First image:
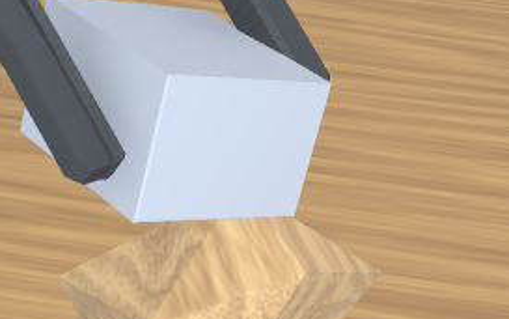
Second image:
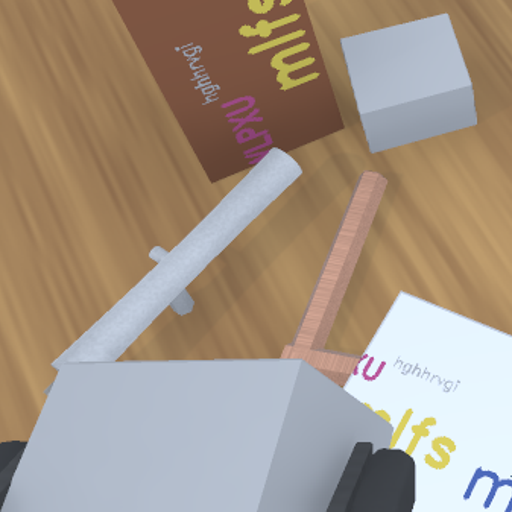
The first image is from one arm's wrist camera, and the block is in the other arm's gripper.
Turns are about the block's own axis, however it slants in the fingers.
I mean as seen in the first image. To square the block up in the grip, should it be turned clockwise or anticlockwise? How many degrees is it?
Anticlockwise, 16°
